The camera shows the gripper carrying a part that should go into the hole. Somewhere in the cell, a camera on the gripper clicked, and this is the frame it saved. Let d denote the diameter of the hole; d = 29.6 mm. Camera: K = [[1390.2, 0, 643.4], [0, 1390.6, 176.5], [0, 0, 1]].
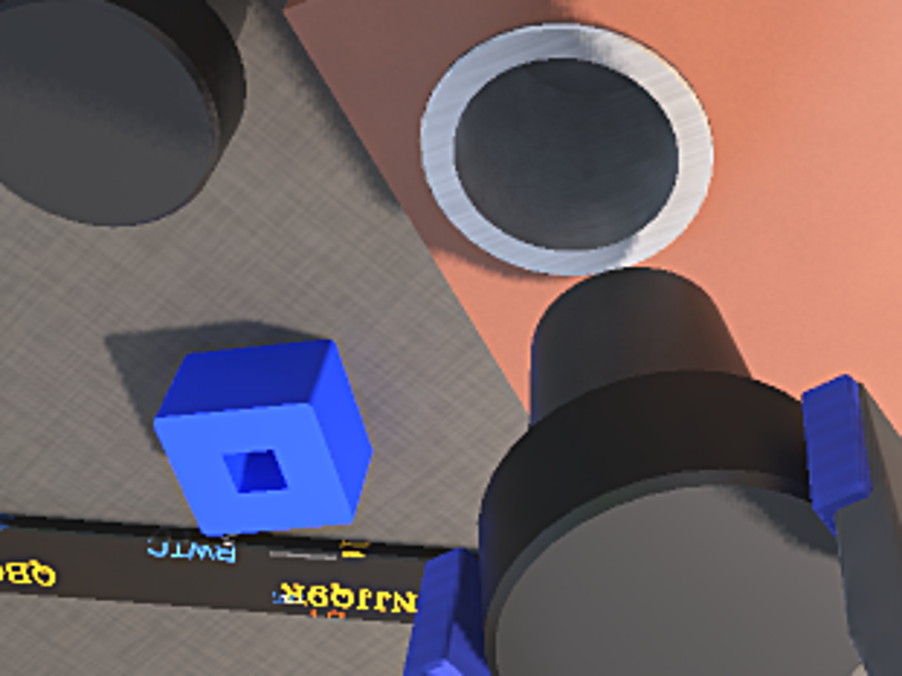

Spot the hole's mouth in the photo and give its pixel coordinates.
(566, 158)
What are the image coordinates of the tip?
(628, 348)
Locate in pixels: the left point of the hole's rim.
(453, 146)
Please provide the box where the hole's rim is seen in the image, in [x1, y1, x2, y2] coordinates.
[453, 58, 679, 251]
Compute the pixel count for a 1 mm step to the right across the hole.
7.7
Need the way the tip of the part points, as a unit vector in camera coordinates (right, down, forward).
[-0.14, -0.51, 0.85]
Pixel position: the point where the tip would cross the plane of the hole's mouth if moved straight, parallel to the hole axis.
(634, 261)
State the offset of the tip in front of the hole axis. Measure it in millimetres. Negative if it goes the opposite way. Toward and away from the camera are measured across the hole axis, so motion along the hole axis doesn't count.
-15
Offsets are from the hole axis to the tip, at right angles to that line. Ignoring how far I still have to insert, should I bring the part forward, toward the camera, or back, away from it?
I should bring it forward.
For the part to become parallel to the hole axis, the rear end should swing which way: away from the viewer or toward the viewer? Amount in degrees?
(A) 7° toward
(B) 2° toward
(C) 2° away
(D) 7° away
C
